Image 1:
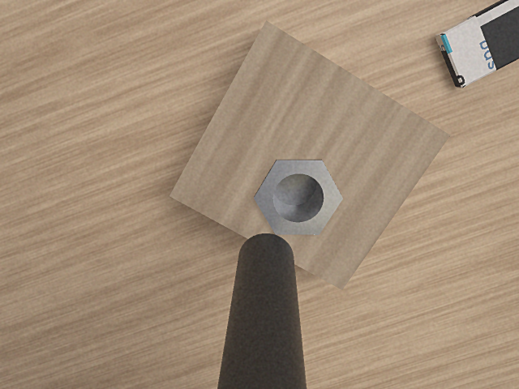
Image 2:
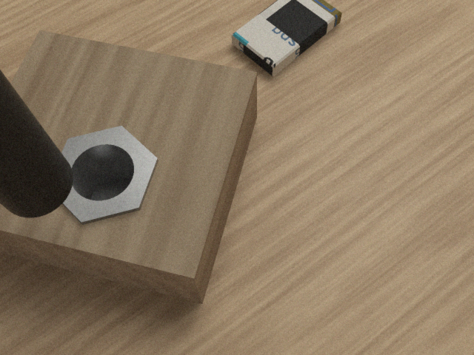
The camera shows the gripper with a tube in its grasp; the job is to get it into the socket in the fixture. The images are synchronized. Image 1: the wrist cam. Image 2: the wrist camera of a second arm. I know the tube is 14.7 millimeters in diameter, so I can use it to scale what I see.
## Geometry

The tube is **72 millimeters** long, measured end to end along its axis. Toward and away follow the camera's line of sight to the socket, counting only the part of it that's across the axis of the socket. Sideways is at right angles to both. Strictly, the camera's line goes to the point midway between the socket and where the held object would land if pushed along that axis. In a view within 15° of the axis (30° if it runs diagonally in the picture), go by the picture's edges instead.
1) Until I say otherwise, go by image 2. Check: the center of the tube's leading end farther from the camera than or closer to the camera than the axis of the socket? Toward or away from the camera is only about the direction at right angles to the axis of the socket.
closer

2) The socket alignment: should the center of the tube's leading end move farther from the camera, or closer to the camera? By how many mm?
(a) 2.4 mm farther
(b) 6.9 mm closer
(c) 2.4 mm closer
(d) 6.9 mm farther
d

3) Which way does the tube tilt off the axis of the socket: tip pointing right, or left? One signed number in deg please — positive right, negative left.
2

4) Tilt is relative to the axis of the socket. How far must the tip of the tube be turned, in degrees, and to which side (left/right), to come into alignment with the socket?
2 degrees, left

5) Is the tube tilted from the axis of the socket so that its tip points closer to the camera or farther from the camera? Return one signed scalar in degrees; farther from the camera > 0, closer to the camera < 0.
2
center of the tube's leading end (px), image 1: (266, 258)
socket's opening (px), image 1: (298, 198)
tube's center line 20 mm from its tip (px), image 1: (264, 298)
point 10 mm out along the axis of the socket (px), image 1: (301, 208)
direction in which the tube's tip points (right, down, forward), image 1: [0.03, -0.32, 0.95]
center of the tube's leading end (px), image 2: (36, 182)
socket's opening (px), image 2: (102, 171)
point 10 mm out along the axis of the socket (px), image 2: (91, 151)
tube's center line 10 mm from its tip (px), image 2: (15, 160)
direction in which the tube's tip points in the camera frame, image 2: [0.04, 0.41, 0.91]
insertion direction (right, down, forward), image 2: [0.02, 0.46, 0.89]
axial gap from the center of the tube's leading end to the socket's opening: 20.3 mm
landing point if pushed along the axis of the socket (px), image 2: (66, 222)
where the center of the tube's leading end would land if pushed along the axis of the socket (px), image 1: (265, 231)
